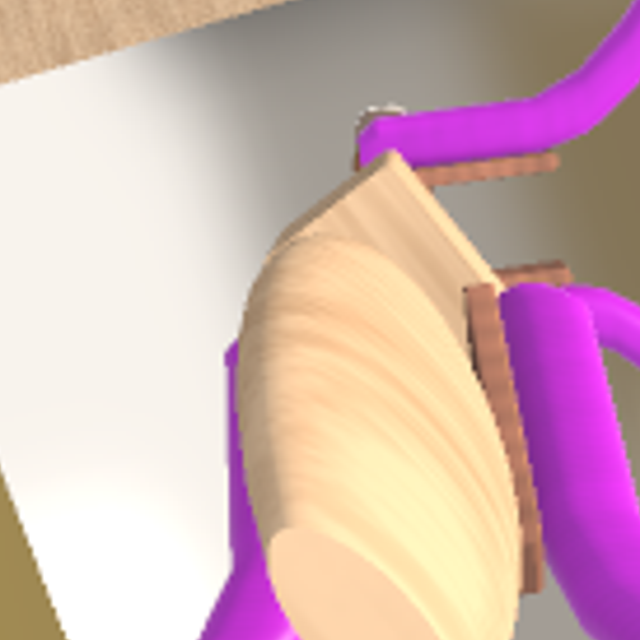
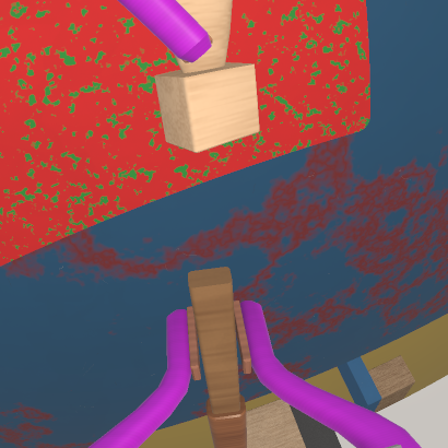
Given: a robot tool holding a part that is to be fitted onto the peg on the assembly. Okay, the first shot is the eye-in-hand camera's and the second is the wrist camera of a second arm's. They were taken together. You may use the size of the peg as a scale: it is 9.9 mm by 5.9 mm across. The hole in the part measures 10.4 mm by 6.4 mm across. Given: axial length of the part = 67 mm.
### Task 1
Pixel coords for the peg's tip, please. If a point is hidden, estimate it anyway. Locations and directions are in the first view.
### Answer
[407, 256]
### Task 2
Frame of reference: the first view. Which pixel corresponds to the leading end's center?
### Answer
[396, 268]
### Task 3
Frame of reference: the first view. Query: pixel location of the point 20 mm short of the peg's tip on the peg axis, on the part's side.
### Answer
[415, 291]
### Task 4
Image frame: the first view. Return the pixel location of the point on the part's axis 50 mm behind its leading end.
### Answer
[380, 474]
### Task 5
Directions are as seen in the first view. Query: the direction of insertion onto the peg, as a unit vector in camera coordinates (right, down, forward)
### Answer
[-0.02, -0.05, 1.00]
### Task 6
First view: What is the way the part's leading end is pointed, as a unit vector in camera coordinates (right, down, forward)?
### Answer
[0.01, -0.07, 1.00]
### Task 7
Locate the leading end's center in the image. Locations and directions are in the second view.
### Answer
[212, 136]
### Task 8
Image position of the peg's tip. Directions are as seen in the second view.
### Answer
[209, 277]
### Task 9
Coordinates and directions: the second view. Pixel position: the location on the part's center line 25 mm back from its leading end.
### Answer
[195, 1]
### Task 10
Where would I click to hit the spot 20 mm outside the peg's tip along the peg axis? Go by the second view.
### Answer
[199, 200]
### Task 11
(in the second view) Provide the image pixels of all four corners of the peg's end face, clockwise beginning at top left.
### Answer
[187, 271], [229, 266], [232, 282], [188, 288]
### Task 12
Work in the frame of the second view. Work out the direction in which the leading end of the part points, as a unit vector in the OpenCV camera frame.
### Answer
[0.12, 0.79, 0.60]
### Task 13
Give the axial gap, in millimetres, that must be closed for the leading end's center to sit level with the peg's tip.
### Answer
32.5 mm
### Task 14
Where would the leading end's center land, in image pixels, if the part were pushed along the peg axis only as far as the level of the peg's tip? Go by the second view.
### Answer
[225, 271]
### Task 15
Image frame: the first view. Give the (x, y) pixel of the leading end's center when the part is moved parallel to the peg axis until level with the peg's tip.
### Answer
[389, 217]
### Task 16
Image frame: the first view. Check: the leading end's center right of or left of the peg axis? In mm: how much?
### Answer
left, 1.7 mm
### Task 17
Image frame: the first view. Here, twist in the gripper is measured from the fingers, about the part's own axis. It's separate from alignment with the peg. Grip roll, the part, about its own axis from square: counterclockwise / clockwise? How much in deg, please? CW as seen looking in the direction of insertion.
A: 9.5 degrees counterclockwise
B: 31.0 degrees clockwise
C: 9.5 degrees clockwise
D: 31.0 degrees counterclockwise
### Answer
D
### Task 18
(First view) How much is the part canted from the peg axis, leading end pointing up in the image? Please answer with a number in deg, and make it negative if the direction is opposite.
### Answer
+1.2
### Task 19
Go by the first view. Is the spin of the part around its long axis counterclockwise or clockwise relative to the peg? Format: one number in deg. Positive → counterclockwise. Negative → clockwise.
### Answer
+31.0
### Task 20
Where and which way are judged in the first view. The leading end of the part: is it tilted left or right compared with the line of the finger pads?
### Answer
right
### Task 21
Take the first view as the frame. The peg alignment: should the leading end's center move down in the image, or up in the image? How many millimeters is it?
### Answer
down, 3.7 mm
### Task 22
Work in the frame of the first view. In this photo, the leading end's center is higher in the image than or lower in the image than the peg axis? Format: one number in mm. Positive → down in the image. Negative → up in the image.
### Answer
-3.7
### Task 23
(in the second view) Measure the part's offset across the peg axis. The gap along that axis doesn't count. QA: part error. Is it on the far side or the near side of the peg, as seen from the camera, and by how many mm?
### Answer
Far side, 1.4 mm
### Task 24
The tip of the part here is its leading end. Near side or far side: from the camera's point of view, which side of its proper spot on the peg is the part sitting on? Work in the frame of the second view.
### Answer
Far side
